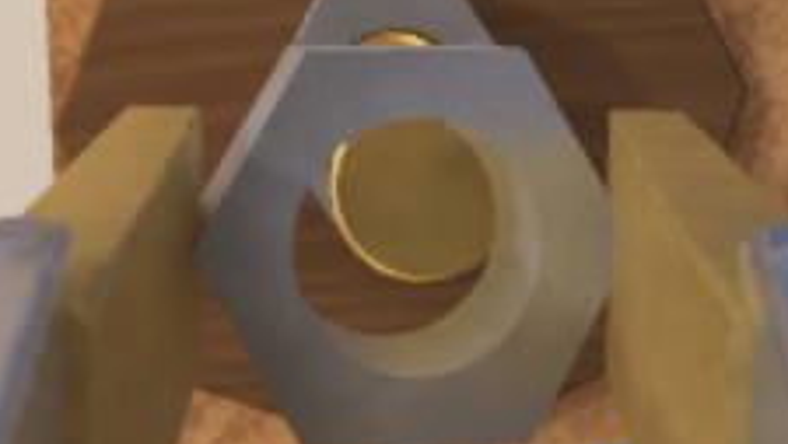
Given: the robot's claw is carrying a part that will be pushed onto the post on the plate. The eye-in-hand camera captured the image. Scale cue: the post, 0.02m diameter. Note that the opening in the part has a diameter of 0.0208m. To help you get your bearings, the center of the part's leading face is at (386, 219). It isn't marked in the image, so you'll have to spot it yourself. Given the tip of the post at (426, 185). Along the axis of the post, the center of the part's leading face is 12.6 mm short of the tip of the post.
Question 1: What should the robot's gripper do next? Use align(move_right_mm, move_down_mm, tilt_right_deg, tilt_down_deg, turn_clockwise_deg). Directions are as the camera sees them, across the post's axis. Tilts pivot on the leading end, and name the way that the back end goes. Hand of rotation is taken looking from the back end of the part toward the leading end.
align(4.5, -0.7, -6, 4, 0)
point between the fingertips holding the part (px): (404, 244)
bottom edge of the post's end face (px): (426, 276)
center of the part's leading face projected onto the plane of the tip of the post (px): (381, 193)
